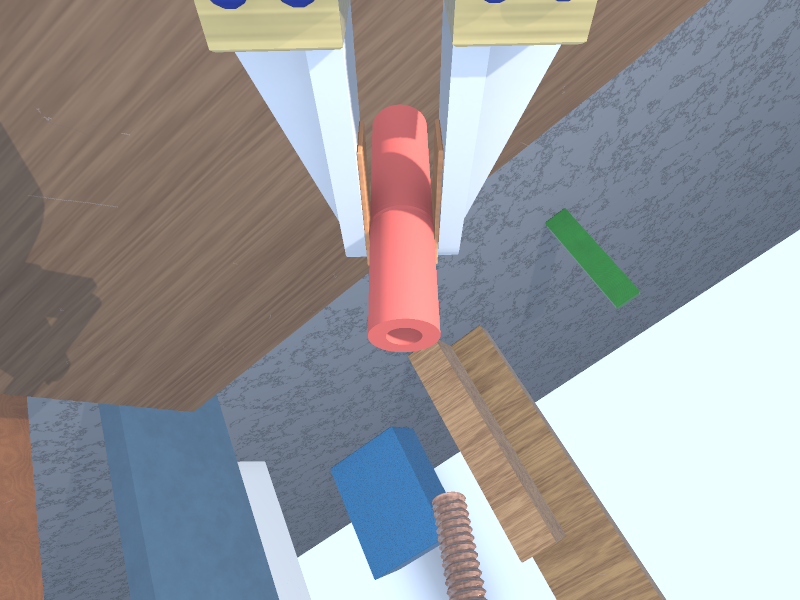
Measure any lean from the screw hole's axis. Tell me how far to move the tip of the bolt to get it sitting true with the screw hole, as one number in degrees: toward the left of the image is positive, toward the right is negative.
-7°
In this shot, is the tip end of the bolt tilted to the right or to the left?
It's tilted to the left.
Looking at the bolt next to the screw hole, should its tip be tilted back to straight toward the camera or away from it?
Its tip should be tilted back toward the camera.
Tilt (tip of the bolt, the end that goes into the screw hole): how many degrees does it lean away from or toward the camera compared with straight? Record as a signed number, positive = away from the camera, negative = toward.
16°
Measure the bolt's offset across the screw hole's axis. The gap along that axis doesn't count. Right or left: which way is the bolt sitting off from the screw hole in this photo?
right
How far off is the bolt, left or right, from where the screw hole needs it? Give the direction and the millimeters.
5.9 mm right
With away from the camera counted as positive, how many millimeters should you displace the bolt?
1.5 mm
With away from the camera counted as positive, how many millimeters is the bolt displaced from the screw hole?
-1.5 mm
